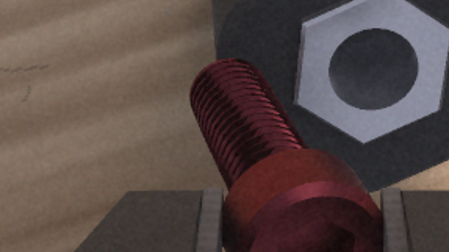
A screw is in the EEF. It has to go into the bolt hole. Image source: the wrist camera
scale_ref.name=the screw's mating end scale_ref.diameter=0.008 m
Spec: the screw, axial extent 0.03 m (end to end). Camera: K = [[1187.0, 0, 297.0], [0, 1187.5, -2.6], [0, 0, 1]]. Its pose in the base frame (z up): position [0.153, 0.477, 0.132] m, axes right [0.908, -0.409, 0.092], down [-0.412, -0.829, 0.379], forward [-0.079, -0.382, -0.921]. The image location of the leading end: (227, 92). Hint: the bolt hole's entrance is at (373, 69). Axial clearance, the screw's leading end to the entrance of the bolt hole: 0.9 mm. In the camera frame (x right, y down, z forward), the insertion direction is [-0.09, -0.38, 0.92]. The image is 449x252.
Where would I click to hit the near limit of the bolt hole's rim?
(366, 29)
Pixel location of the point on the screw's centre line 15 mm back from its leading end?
(266, 165)
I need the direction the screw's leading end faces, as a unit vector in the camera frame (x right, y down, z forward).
[-0.28, -0.36, 0.89]
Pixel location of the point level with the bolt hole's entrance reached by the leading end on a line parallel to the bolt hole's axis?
(226, 88)
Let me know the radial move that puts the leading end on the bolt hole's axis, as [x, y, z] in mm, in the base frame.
[14.1, -4.8, 0.0]
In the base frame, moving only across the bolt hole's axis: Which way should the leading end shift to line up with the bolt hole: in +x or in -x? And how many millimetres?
14.1 mm +x
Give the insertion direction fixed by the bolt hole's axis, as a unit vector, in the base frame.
[0.00, 0.00, -1.00]
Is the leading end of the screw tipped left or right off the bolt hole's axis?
left
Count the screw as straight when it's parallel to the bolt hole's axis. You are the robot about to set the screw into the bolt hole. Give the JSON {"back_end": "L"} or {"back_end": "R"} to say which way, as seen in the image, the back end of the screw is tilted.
{"back_end": "R"}
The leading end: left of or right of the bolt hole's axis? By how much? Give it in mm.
14.8 mm left
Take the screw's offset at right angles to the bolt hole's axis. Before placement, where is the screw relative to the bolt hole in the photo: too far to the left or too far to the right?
It's too far to the left.
